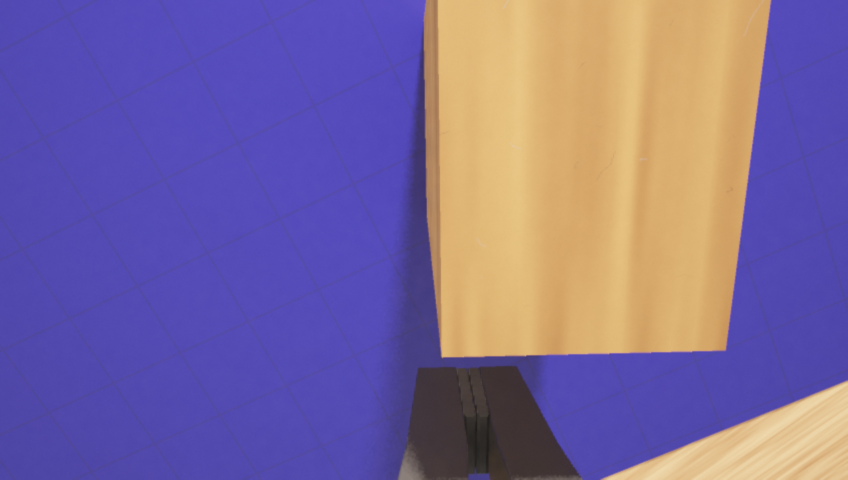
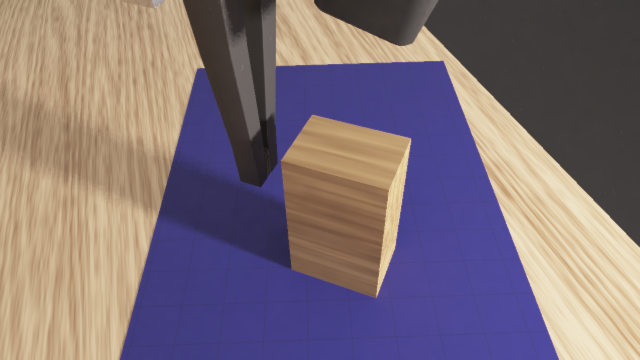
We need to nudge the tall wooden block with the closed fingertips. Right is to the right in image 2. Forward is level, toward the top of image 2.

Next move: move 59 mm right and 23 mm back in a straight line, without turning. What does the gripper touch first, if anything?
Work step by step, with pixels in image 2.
Path of the gripper's tip: (259, 171) to (370, 201)
Height above the table: 39 mm to 39 mm
After 23 mm, a finger hits the tall wooden block at (312, 114).
Answer: The tall wooden block
